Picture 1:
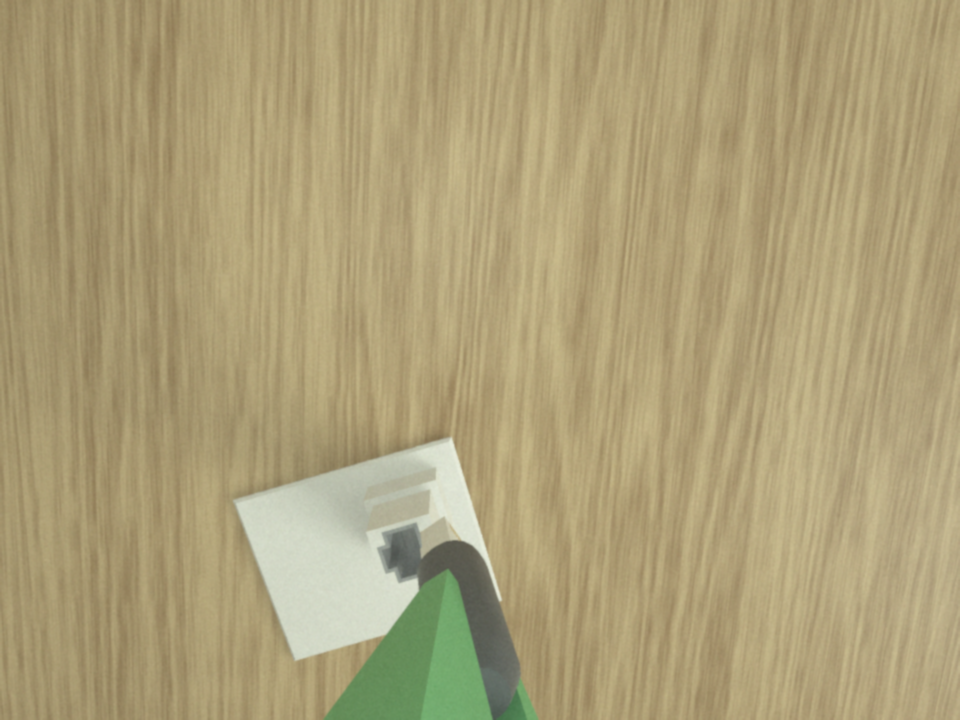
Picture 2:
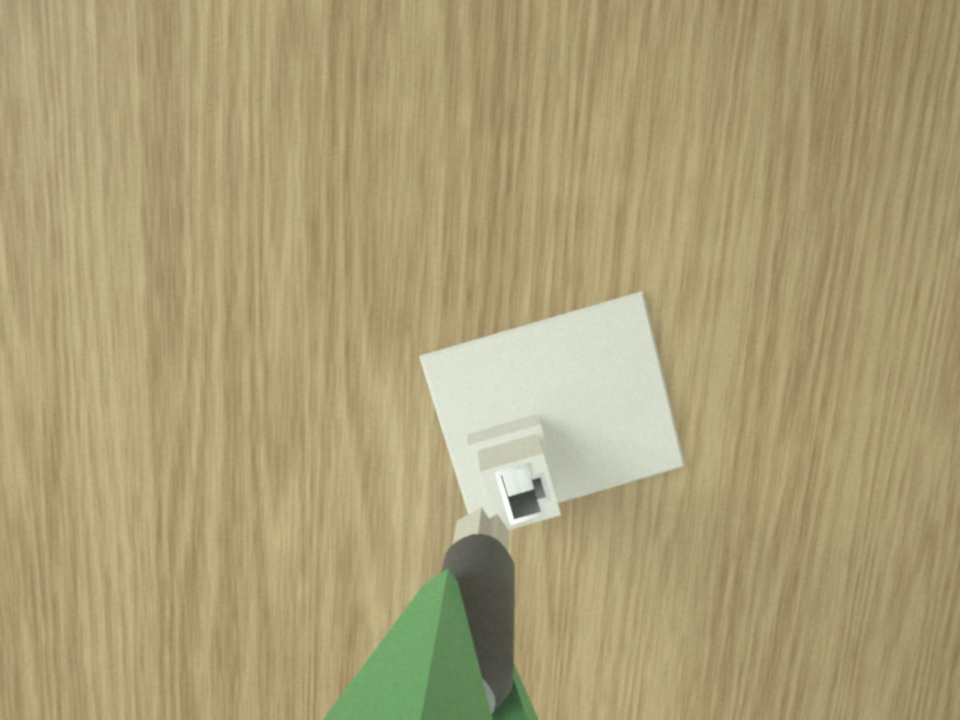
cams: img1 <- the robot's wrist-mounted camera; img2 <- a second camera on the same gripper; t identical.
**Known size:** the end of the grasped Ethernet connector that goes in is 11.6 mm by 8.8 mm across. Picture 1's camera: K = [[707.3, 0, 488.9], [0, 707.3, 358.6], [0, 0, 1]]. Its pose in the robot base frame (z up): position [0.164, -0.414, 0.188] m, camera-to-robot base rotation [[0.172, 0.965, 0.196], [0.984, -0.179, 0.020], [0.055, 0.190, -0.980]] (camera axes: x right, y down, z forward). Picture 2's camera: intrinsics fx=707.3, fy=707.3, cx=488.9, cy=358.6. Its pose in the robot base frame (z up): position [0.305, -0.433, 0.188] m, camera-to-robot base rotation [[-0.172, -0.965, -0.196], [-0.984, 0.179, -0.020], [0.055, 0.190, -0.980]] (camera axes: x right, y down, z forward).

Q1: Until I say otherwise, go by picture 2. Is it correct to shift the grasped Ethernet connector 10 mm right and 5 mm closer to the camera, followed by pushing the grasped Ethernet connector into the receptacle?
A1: Not yet. Tilt the grasped Ethernet connector's rear end 5.8° right, pivoting on its tip. Turn it 16.6° clockwise, as seen from its rear end. Then make that move, and push it straight in.

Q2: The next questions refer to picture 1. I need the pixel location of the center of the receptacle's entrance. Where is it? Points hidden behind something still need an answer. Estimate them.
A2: (407, 553)

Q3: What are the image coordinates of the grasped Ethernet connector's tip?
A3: (446, 542)

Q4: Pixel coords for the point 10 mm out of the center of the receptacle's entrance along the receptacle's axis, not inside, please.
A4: (404, 573)

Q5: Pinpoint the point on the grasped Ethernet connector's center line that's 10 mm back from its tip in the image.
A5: (450, 562)

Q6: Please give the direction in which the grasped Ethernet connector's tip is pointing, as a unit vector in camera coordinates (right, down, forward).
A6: [-0.15, -0.17, 0.97]

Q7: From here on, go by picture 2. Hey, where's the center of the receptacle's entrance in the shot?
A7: (520, 493)

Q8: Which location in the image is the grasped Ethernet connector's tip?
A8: (483, 533)

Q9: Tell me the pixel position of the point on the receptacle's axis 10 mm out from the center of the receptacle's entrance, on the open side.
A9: (525, 510)

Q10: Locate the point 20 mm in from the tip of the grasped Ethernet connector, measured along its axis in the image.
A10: (477, 578)

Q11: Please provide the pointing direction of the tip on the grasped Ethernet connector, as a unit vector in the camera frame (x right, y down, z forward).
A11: [0.04, -0.21, 0.98]

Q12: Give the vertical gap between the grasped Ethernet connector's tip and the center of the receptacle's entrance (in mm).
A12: 8

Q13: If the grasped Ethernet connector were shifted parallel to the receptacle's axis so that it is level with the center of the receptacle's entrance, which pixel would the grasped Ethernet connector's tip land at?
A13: (481, 518)

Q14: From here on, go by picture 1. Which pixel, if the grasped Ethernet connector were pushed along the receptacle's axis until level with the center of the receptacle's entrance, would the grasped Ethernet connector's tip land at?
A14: (446, 528)
